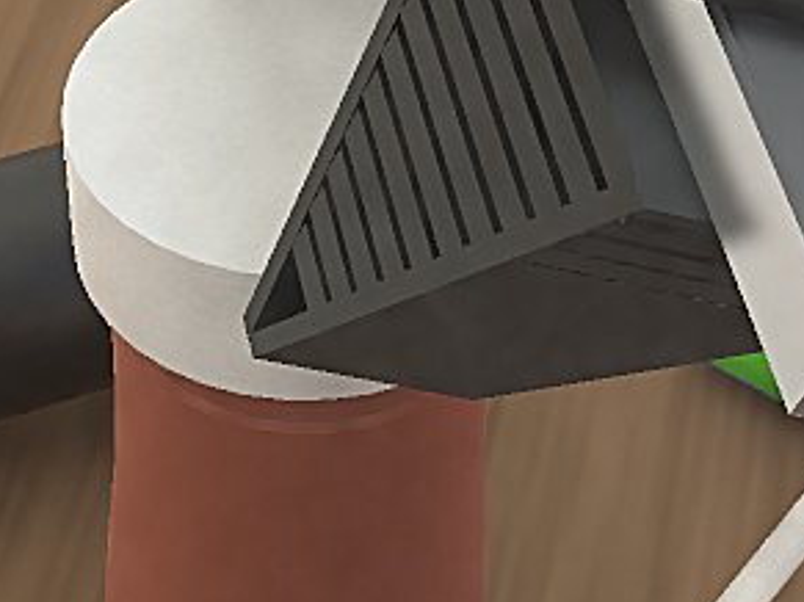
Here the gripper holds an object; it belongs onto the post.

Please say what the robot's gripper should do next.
It's lined up and straight, so push it straight on.
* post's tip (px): x=304, y=279
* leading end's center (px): x=306, y=228
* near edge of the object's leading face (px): x=301, y=402
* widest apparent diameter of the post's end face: 371 px
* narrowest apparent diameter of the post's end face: 272 px
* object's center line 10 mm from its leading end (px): x=305, y=129
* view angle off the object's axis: 45 deg
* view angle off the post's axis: 43 deg
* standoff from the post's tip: 5.8 mm
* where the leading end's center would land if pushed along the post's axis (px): x=304, y=281
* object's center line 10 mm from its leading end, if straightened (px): x=308, y=132
